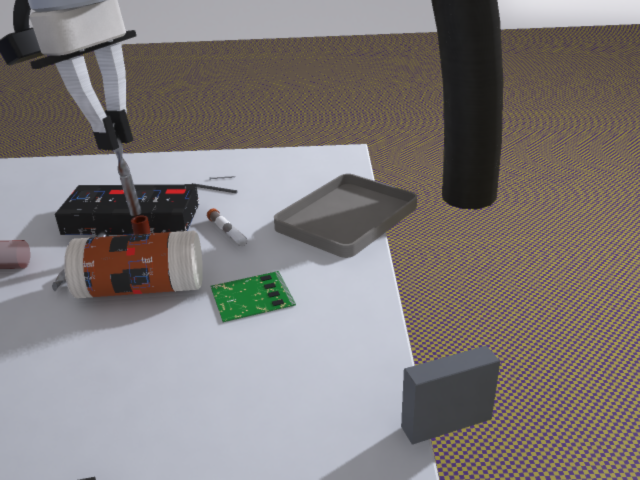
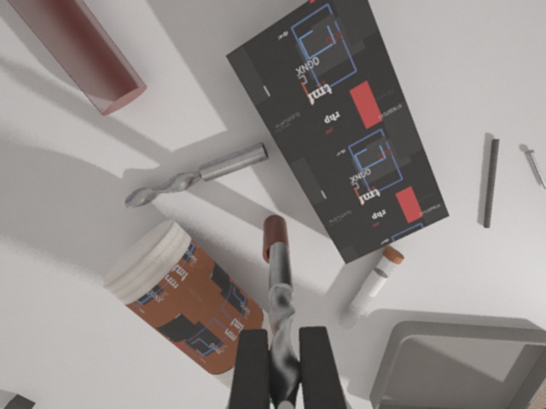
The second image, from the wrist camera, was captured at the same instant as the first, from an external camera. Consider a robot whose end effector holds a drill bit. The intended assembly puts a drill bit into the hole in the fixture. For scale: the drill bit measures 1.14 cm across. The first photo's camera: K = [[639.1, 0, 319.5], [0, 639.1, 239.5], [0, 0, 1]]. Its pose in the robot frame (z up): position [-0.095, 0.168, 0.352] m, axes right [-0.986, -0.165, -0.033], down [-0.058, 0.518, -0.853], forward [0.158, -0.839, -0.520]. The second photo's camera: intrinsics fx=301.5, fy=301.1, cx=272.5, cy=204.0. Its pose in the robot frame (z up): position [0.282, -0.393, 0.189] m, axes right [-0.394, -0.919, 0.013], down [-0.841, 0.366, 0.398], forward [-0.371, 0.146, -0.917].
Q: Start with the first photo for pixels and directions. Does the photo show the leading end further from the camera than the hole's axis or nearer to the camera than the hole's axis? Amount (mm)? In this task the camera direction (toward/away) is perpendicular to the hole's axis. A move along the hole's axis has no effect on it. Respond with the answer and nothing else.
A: further, 5.2 mm

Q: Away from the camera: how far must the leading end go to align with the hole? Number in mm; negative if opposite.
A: -5.2

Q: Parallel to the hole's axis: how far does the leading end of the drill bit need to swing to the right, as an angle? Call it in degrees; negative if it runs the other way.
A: -3.9

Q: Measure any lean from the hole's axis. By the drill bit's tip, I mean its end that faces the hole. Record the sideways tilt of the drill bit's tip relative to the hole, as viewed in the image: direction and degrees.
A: Right, 3.9°

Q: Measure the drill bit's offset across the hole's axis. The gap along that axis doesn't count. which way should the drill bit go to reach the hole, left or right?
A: right

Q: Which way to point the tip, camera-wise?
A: Away from the camera.

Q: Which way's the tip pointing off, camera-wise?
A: Toward the camera.
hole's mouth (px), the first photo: [139, 219]
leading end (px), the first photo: [136, 214]
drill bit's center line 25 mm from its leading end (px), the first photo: [129, 191]
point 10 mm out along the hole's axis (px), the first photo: [137, 210]
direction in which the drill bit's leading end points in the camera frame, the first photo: [0.12, 0.87, 0.48]
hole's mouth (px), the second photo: [276, 254]
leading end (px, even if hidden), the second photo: [279, 250]
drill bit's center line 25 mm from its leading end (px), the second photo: [280, 273]
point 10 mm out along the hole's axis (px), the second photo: [276, 264]
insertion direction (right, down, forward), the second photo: [-0.01, -0.40, 0.92]
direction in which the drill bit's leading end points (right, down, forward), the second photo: [0.00, -0.31, 0.95]
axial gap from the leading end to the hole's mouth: 4.0 mm
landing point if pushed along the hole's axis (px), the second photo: [279, 246]
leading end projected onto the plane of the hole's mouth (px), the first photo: [137, 217]

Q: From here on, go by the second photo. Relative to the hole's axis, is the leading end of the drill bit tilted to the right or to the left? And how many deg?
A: right, 0.5°
